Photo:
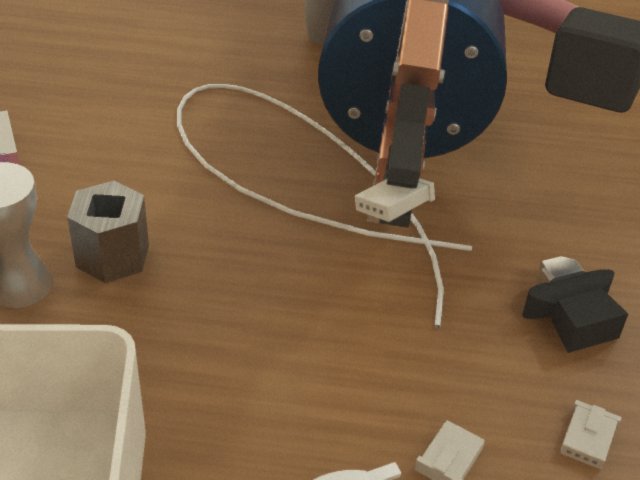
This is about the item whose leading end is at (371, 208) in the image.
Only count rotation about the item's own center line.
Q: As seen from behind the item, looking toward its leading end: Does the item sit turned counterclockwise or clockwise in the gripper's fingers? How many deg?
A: 18° clockwise
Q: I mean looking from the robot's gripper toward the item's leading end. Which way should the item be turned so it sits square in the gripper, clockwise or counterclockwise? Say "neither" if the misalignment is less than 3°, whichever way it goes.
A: counterclockwise
